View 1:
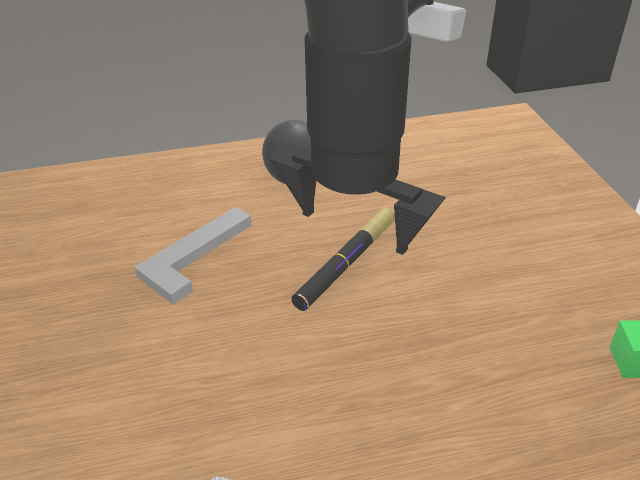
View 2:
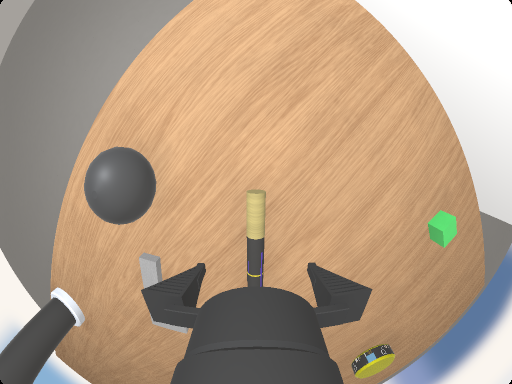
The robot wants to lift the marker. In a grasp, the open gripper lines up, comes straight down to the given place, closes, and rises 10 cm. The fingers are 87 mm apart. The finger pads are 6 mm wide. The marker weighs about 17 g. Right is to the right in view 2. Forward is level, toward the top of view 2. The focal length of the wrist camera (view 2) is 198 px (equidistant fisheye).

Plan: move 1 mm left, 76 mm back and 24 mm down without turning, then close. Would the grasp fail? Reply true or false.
false

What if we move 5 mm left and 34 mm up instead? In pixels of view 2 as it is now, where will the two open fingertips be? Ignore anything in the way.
(188, 292) and (310, 293)

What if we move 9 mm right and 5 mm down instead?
(217, 264) and (316, 263)

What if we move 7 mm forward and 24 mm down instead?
(210, 247) and (302, 247)

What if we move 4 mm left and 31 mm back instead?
(205, 293) and (298, 293)

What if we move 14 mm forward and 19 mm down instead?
(208, 243) and (304, 242)

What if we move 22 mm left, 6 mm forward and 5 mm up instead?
(178, 263) and (283, 266)

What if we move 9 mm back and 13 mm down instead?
(209, 267) and (303, 267)
